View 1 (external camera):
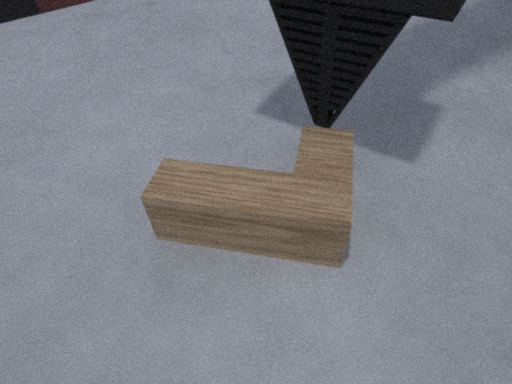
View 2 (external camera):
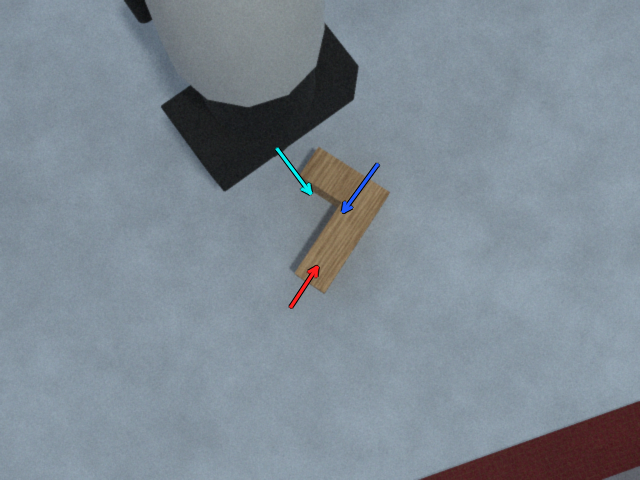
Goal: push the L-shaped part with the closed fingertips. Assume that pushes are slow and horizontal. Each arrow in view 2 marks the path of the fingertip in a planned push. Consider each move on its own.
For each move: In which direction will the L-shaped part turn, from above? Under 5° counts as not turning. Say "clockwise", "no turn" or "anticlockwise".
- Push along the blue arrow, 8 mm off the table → no turn
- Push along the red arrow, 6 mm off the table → no turn
